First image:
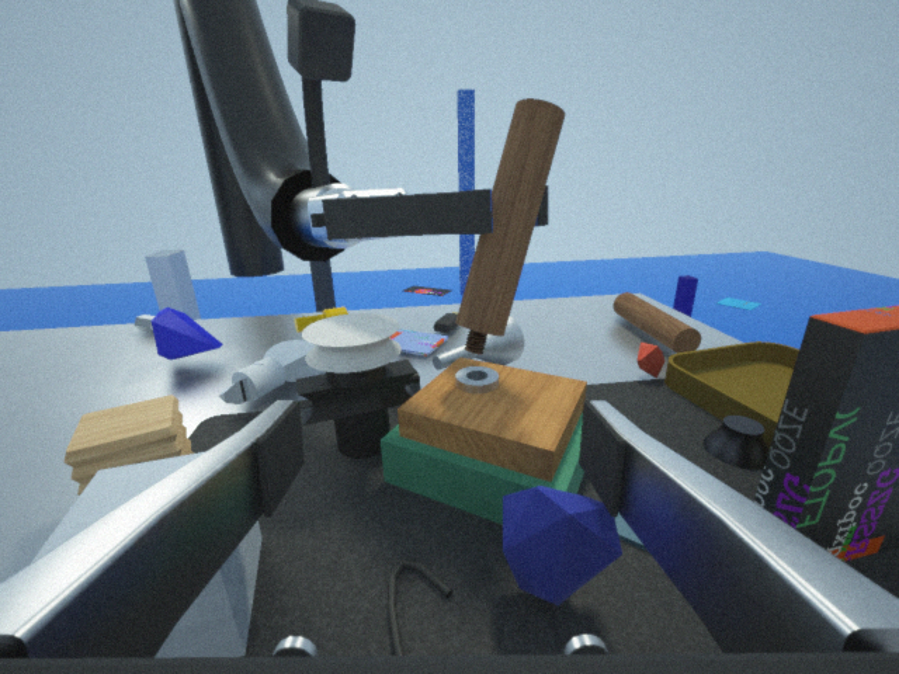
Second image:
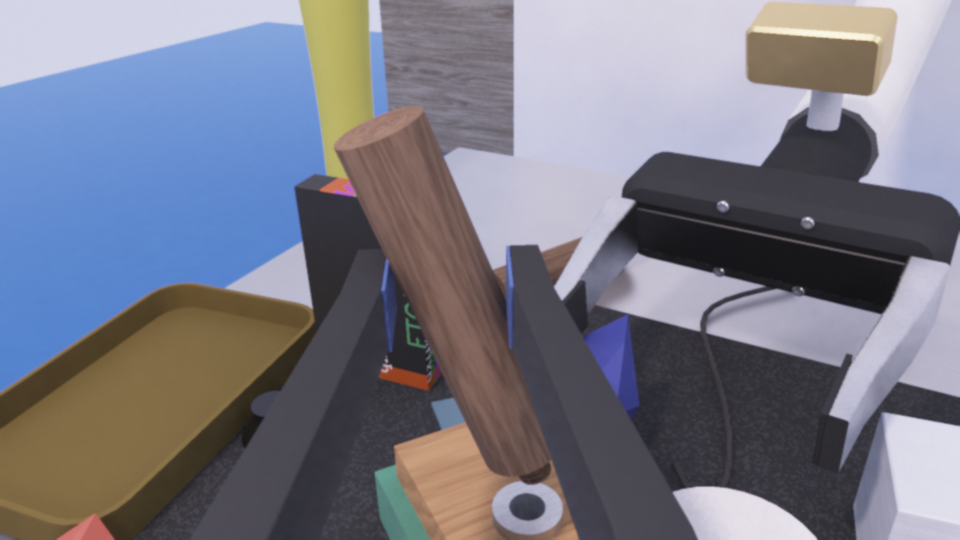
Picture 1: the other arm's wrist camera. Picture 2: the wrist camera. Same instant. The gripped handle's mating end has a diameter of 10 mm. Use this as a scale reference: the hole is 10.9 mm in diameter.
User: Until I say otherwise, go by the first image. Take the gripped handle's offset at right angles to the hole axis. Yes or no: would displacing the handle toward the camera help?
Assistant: No
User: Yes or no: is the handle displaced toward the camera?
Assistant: Yes
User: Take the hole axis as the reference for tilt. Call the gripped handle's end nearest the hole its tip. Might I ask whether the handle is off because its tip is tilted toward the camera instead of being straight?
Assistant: Yes
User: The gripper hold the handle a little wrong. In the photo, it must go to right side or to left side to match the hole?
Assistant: Right side
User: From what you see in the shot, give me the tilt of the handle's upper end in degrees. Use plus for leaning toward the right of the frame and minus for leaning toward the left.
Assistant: 15°
